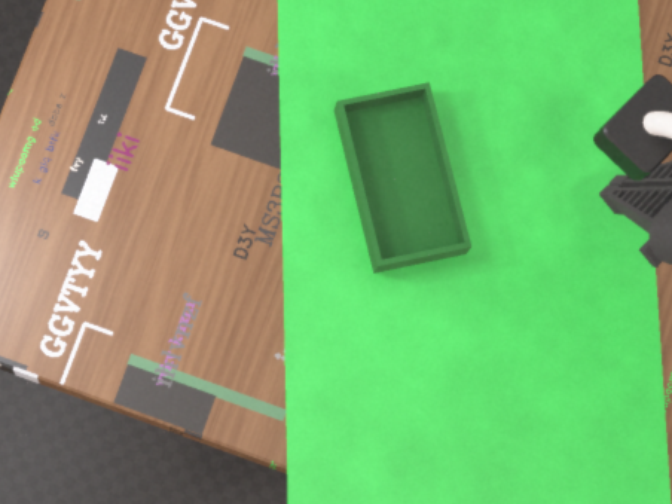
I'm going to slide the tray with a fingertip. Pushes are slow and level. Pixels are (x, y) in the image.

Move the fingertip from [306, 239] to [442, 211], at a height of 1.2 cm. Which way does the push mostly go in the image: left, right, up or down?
right

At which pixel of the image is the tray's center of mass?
[400, 179]

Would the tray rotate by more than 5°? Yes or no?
Yes
